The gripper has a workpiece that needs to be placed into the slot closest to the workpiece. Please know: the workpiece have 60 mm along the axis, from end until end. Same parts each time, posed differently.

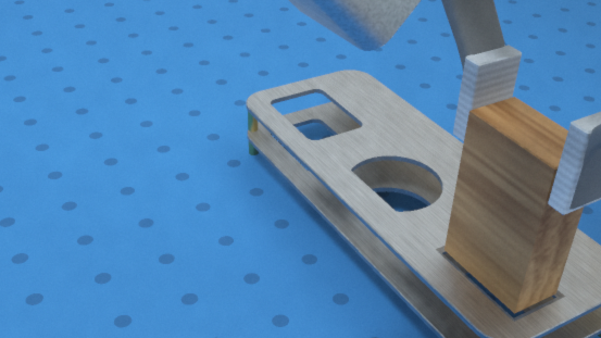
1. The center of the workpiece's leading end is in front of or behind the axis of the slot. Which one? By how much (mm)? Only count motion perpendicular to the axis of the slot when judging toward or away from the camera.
0 mm
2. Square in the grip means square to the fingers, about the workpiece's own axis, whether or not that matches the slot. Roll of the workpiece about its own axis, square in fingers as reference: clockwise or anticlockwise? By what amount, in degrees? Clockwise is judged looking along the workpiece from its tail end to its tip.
0°
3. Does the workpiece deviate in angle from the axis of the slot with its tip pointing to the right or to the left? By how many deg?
0°
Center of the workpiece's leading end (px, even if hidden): (498, 271)
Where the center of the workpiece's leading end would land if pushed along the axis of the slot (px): (498, 272)
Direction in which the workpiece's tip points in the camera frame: [-0.05, 0.78, 0.63]

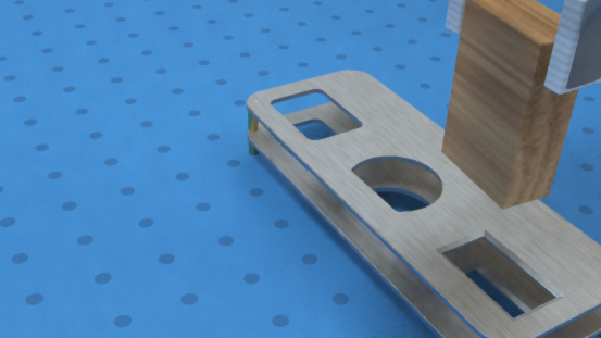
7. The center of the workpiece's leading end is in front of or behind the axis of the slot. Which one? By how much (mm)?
18 mm behind
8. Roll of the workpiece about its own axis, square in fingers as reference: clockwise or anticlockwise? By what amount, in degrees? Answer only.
6° clockwise
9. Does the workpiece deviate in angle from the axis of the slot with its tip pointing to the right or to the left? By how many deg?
0°
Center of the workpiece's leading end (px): (492, 174)
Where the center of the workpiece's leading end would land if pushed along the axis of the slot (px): (479, 236)
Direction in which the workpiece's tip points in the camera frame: [-0.05, 0.78, 0.63]

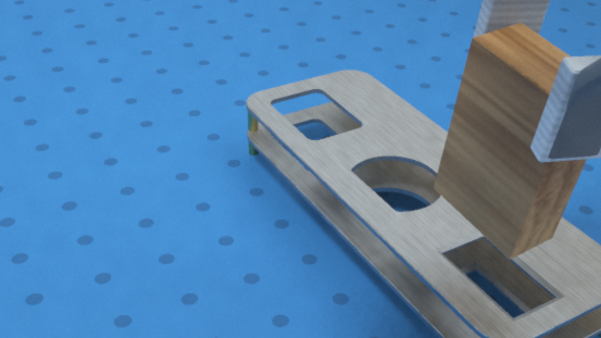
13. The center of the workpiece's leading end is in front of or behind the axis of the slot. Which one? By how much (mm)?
3 mm in front
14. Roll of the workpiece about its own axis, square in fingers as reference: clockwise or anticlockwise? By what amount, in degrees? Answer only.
22° anticlockwise
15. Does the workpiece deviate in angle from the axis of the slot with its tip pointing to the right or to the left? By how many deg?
5° left
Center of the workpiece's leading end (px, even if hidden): (491, 213)
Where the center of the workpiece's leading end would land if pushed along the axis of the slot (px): (477, 273)
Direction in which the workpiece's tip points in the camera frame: [-0.10, 0.70, 0.71]

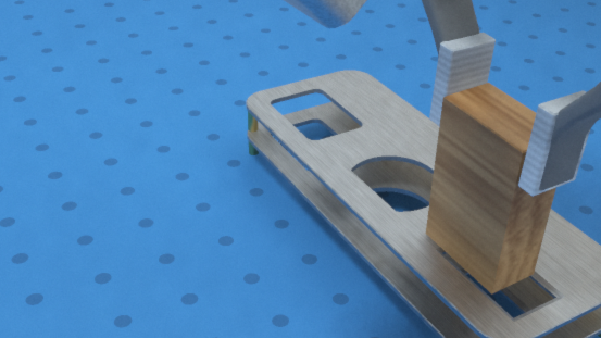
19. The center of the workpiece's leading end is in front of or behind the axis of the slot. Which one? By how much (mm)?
7 mm behind
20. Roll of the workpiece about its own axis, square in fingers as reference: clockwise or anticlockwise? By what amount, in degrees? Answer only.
0°
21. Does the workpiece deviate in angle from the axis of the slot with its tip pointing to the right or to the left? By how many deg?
1° right
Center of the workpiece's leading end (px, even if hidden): (477, 254)
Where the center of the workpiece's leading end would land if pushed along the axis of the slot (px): (477, 254)
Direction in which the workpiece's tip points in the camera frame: [-0.02, 0.77, 0.64]
